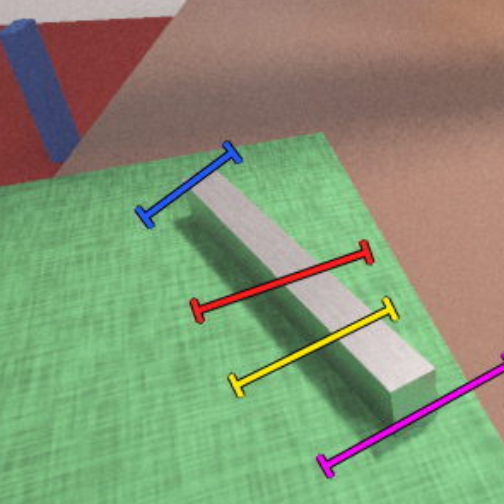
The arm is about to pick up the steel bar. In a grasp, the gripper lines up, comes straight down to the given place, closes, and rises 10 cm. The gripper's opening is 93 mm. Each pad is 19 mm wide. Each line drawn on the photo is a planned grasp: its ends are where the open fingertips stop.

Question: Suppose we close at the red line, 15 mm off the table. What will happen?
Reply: It's held firmly, and lifts cleanly.
